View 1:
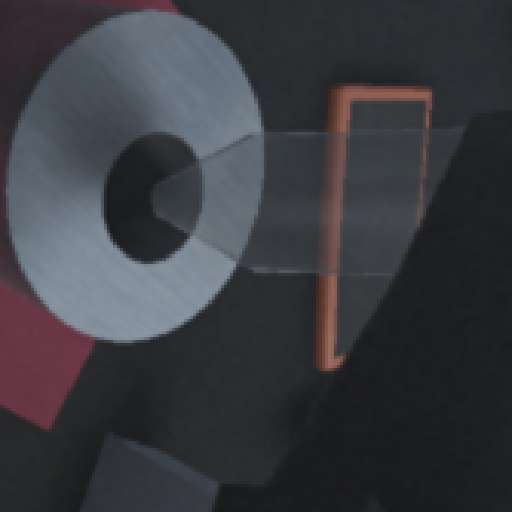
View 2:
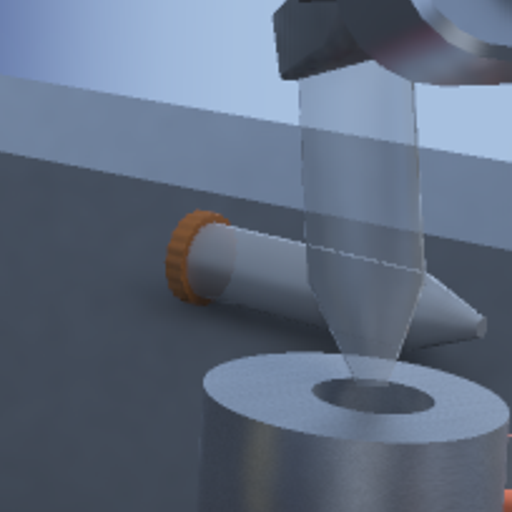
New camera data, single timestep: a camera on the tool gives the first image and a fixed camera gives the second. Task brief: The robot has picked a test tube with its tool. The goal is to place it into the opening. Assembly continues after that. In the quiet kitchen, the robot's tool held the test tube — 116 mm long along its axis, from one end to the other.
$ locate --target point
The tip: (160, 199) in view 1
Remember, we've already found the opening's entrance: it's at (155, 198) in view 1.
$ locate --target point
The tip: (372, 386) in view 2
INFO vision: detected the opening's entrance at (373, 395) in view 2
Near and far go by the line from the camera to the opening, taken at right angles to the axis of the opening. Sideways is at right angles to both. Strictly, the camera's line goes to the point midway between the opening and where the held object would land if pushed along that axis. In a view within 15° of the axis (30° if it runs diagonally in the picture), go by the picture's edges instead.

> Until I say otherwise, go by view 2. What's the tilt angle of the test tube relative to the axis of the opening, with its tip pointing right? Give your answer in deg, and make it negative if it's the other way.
6

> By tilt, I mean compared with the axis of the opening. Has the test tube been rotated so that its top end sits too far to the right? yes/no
no

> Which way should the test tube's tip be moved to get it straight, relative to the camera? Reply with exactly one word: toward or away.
away

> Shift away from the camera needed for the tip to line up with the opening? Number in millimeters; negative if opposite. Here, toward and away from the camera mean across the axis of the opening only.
0.4
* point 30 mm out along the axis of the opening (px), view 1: (252, 230)
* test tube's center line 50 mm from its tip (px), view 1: (376, 202)
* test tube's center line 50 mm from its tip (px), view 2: (360, 173)
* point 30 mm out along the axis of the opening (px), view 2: (380, 271)
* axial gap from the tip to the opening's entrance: 2.3 mm
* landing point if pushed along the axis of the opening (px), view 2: (371, 396)
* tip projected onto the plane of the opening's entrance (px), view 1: (154, 197)
